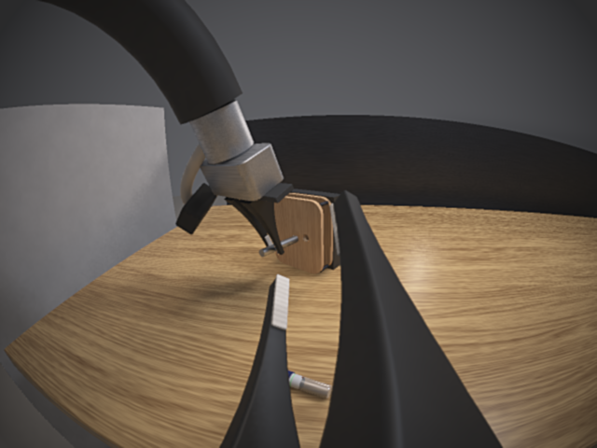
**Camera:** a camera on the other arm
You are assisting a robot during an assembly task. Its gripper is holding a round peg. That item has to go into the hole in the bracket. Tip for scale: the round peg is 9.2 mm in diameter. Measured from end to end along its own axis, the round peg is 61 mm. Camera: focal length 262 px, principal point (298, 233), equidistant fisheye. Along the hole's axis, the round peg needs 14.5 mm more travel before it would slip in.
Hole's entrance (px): (305, 238)
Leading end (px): (295, 238)
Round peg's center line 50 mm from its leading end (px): (268, 250)
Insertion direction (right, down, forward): [0.64, -0.29, 0.71]
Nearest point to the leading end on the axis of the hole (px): (298, 241)
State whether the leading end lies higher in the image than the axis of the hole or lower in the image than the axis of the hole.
Higher
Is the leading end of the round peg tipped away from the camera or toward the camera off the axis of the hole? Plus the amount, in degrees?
Away, 3°
